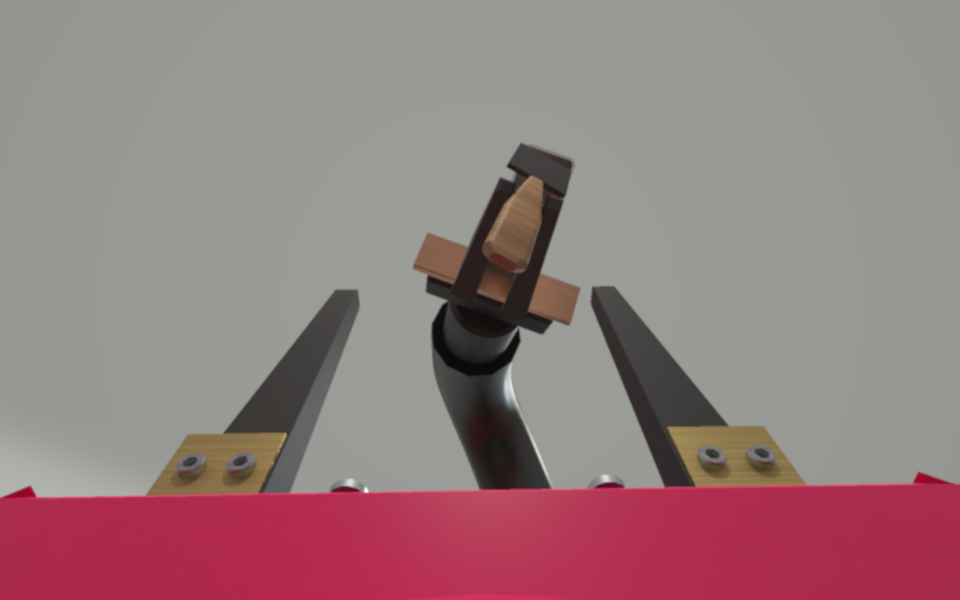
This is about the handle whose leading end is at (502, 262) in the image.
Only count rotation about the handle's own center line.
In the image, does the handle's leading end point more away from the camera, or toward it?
Toward

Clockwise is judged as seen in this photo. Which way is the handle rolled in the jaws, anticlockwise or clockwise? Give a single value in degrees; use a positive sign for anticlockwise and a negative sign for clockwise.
-9
